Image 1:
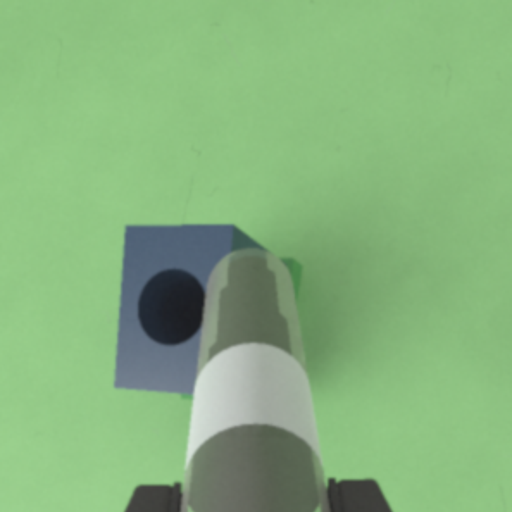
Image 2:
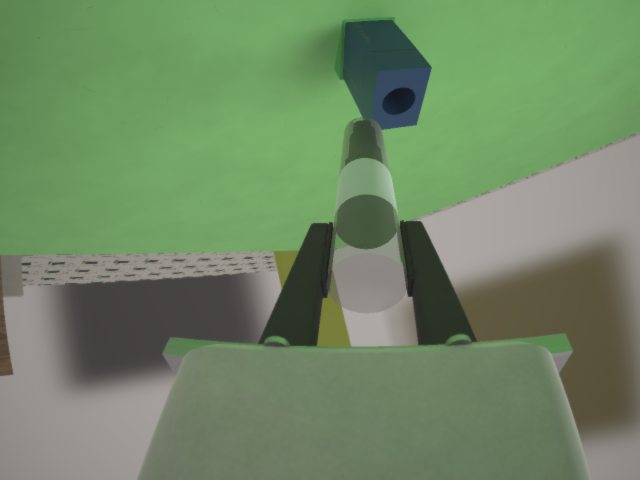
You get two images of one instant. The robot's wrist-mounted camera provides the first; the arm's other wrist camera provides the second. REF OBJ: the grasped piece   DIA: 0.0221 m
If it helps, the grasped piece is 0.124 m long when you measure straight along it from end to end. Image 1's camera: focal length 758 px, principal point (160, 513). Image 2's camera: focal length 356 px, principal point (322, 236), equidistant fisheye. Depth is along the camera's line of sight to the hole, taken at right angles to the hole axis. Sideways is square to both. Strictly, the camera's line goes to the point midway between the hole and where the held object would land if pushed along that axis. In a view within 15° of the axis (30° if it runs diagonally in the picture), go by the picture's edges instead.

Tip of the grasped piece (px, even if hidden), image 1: (249, 290)
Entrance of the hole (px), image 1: (171, 307)
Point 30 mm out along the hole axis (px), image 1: (128, 292)
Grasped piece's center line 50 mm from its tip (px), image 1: (251, 371)
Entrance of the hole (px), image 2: (399, 101)
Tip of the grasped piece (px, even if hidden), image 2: (363, 134)
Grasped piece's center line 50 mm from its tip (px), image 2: (364, 170)
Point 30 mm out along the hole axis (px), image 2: (418, 134)
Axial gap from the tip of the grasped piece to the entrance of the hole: 22.1 mm
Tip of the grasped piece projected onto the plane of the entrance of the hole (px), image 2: (351, 110)
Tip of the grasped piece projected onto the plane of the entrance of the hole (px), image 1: (271, 302)
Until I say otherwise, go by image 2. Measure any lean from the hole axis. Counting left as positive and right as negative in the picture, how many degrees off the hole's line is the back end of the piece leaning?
4°
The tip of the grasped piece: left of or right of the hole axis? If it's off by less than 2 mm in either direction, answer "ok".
Left
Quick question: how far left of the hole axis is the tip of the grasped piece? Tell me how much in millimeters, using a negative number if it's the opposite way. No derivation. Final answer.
+28.5
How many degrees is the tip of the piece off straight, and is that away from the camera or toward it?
32°, away from the camera
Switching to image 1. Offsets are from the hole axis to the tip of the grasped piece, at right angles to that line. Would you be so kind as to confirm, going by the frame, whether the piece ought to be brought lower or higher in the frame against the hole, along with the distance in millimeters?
Lower, 12.2 mm
